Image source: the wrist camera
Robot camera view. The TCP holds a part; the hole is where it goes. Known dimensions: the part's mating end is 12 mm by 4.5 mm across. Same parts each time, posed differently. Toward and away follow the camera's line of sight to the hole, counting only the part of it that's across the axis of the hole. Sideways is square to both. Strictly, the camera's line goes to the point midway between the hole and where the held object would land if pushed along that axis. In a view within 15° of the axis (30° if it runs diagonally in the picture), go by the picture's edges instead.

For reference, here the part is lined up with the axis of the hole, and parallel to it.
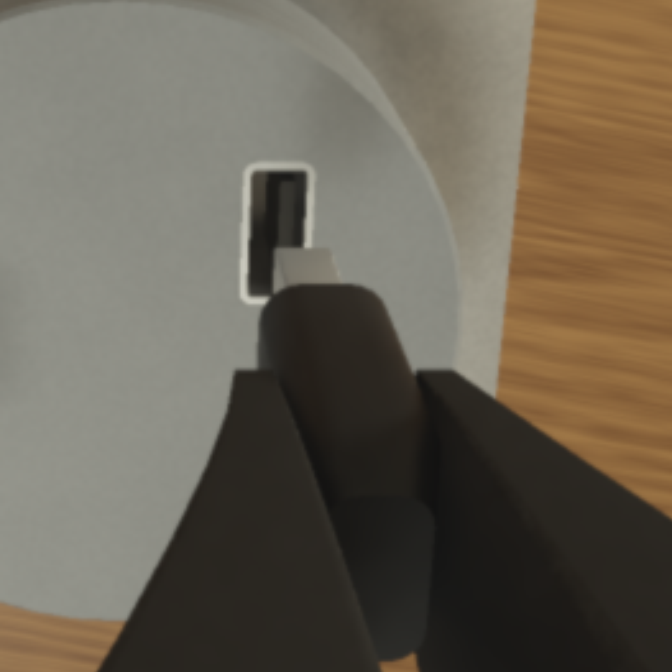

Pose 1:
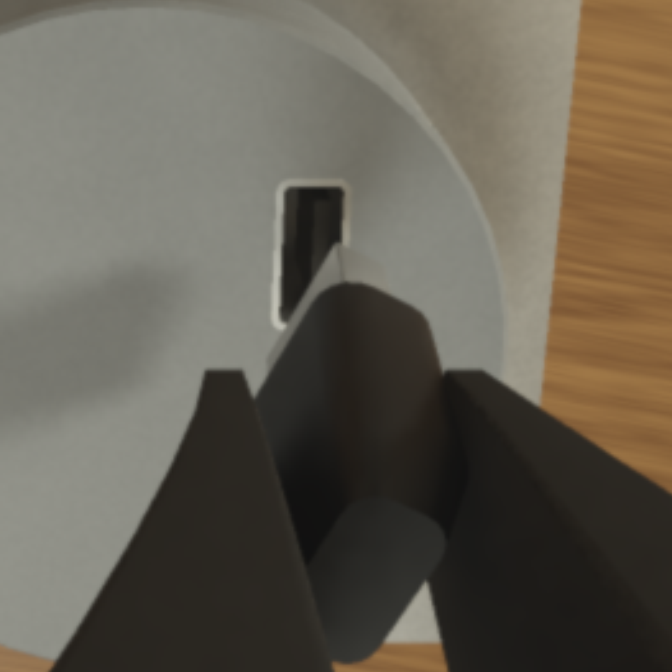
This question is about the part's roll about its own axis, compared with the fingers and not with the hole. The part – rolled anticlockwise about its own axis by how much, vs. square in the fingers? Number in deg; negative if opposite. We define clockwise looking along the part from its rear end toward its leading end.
-25.9
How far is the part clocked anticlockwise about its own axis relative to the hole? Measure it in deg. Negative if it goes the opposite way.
-25.9
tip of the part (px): (324, 313)
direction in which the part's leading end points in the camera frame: [0.08, -0.37, 0.93]
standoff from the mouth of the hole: 8.9 mm

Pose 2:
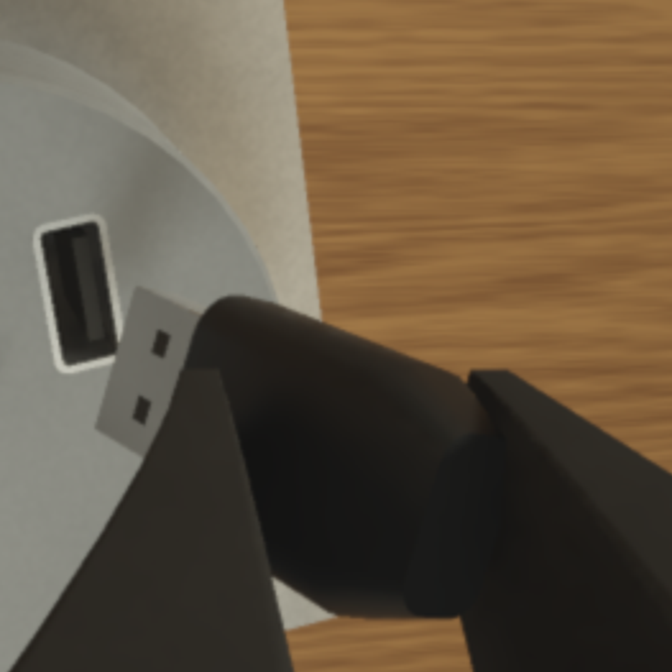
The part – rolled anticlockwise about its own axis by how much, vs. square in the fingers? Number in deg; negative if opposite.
-18.4
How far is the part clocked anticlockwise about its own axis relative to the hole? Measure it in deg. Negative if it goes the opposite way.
-29.5
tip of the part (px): (135, 361)
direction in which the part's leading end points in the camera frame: [-0.50, -0.19, 0.84]
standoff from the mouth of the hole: 10.6 mm
